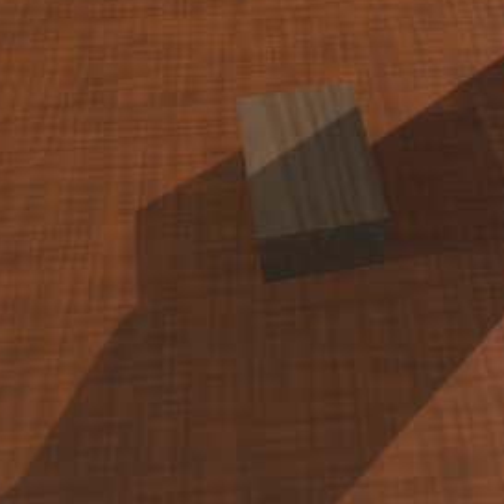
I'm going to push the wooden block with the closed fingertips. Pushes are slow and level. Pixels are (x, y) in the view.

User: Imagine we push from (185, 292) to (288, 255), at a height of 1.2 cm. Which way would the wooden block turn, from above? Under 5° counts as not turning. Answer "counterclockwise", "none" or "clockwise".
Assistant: counterclockwise
